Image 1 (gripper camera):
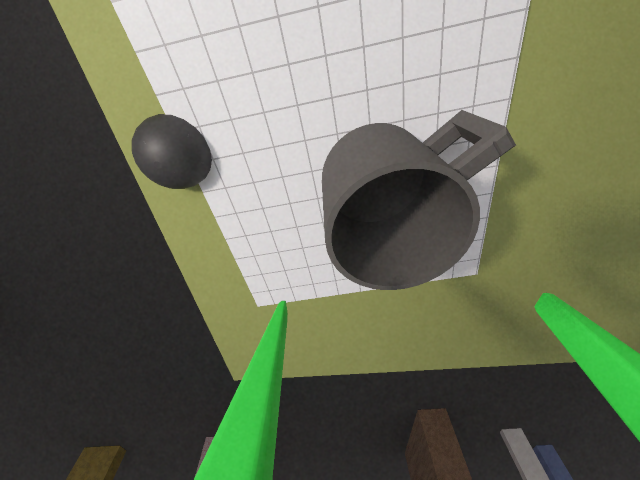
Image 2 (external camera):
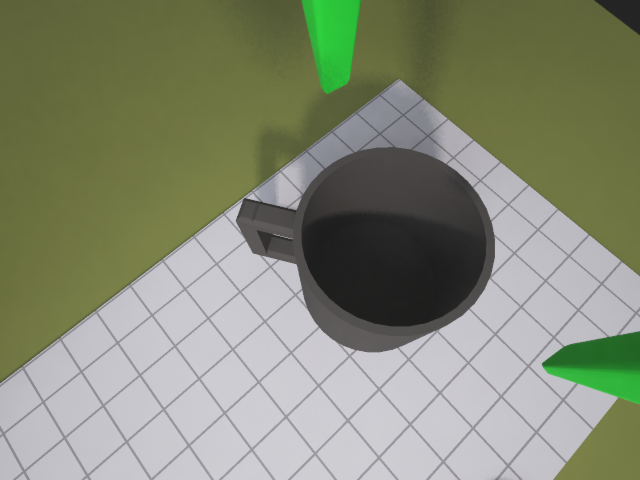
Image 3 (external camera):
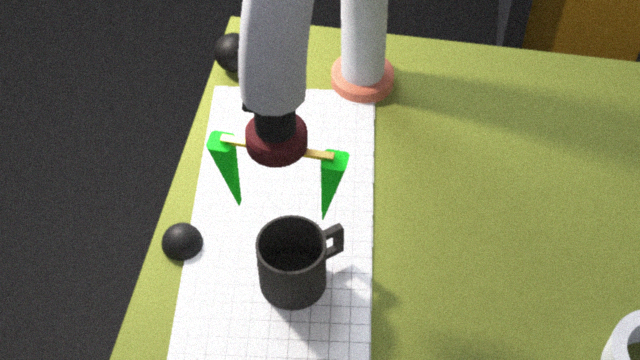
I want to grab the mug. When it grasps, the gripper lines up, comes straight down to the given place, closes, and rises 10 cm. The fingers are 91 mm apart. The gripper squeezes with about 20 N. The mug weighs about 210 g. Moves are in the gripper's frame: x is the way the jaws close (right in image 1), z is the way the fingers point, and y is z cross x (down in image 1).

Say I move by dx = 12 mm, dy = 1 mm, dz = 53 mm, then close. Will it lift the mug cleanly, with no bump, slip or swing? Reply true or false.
false

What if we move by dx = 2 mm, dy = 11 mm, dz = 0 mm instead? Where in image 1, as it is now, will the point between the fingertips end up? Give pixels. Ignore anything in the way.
[412, 322]

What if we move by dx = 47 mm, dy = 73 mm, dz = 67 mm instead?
[433, 299]
